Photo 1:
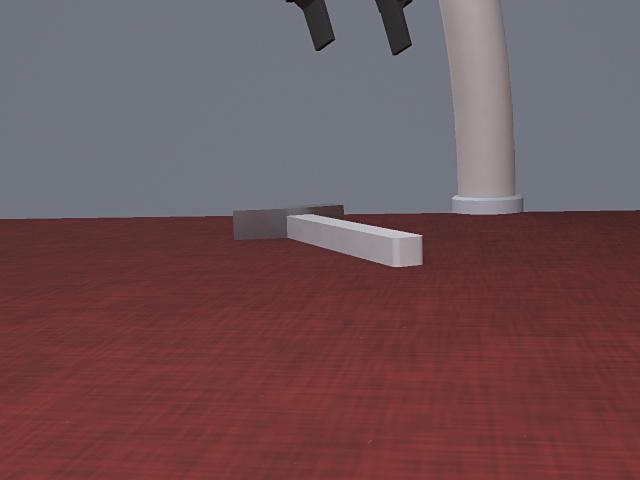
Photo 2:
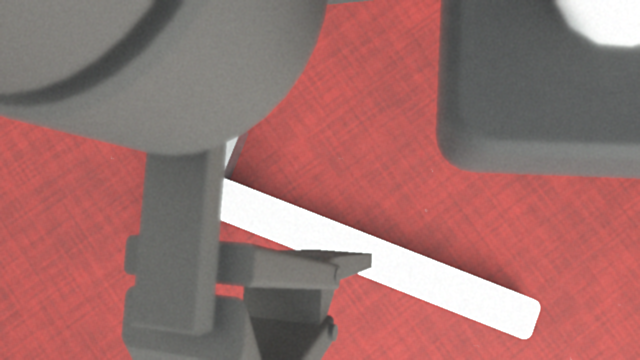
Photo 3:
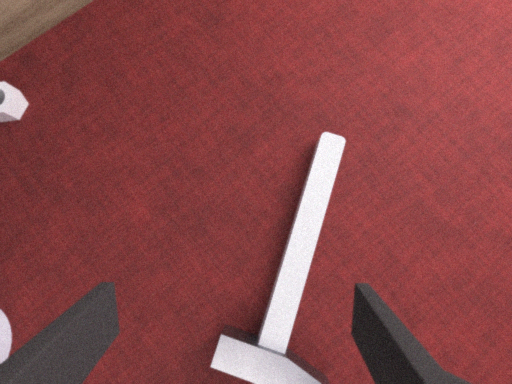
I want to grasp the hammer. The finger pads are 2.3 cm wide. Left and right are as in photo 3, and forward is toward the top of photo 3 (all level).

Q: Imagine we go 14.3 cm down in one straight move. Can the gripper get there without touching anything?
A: Yes.
